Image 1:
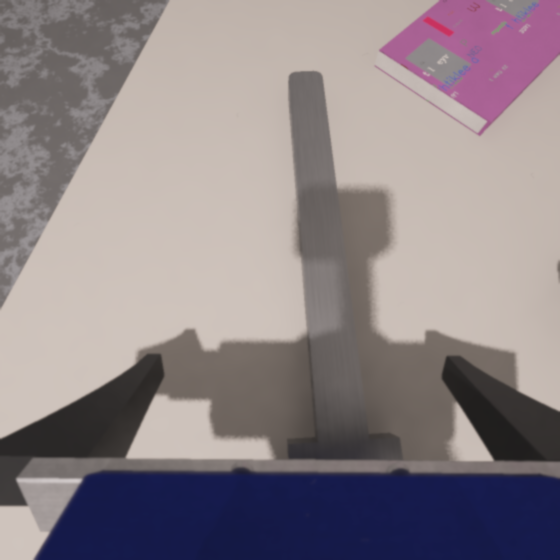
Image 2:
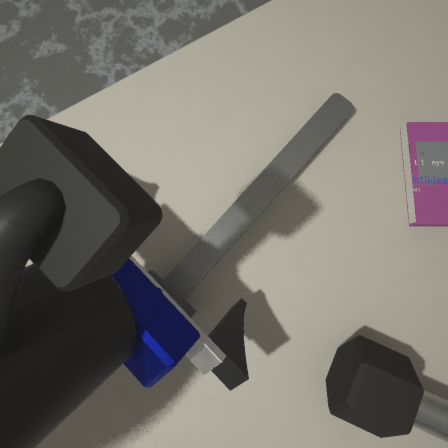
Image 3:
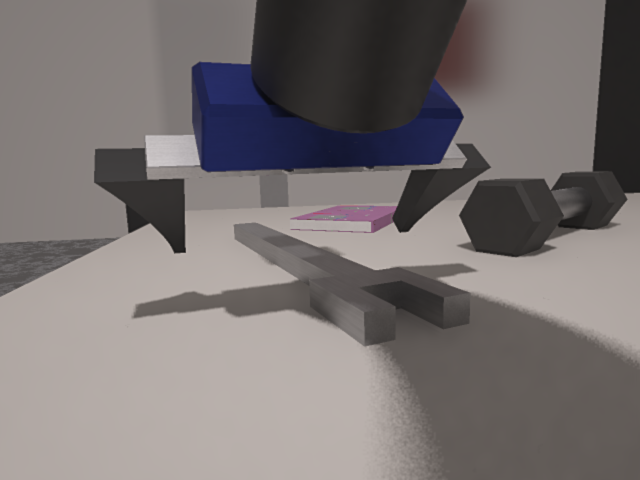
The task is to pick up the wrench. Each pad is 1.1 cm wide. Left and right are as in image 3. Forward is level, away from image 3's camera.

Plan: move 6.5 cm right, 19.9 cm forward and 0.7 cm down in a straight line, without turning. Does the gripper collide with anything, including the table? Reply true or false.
false
